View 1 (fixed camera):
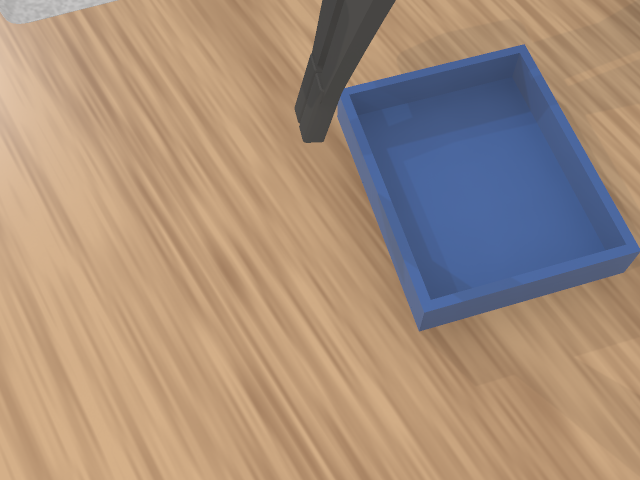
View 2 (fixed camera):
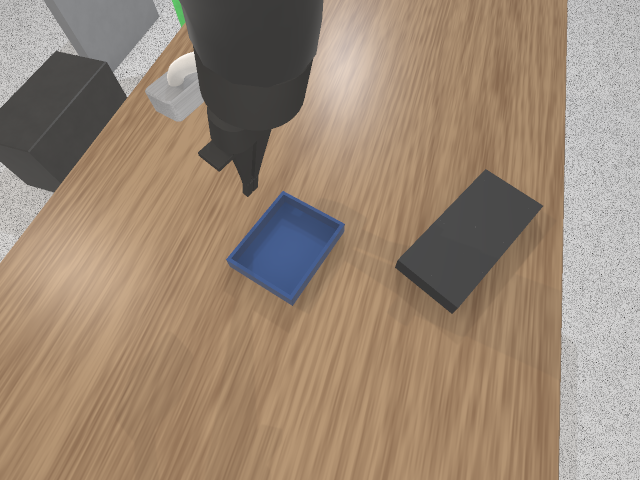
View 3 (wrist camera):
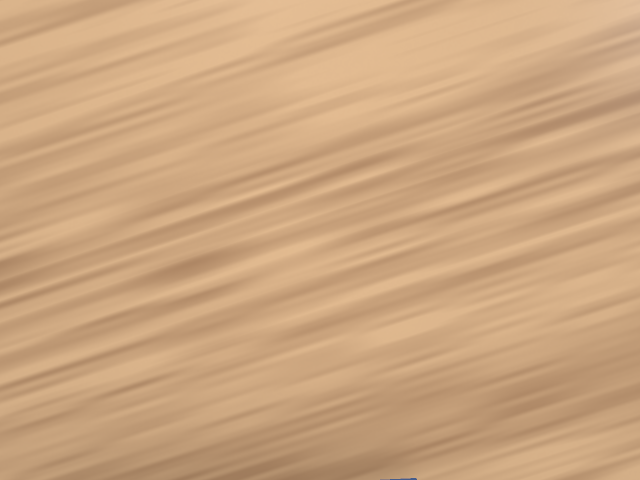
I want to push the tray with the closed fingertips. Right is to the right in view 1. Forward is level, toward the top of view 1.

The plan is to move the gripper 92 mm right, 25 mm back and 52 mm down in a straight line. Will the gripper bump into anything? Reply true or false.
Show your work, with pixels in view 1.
Path of the gripper's tip: (308, 124) to (530, 244)
Height above the table: 41 mm to -11 mm
After 79 mm, a finger hits the tray at (483, 216).
Answer: true
